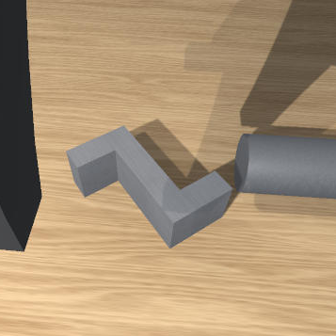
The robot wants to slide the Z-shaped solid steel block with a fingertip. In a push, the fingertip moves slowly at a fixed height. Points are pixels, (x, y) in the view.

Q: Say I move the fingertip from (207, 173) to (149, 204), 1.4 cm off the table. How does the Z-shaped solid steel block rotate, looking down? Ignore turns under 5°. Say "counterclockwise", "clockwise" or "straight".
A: clockwise
